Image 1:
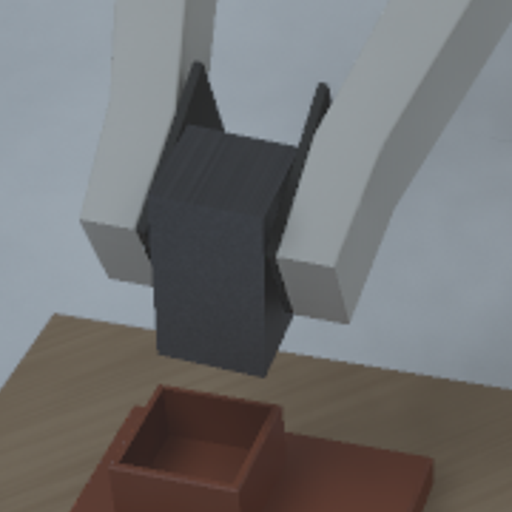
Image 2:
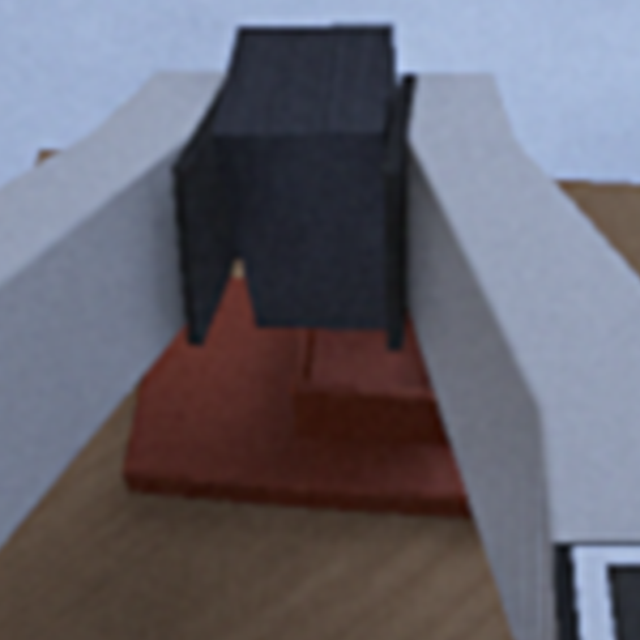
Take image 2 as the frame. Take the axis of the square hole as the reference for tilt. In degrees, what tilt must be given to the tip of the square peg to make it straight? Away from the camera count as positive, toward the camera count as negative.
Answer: +4°
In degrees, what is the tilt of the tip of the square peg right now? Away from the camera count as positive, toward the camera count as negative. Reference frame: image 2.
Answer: -4°
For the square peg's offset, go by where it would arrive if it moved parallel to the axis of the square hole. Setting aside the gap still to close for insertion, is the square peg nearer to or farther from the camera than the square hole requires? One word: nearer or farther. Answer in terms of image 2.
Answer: nearer
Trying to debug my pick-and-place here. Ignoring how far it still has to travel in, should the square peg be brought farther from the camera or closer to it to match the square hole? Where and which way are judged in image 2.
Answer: Farther
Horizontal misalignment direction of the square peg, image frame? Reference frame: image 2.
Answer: left
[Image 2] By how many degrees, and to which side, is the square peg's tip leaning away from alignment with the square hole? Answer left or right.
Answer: 4 degrees, right
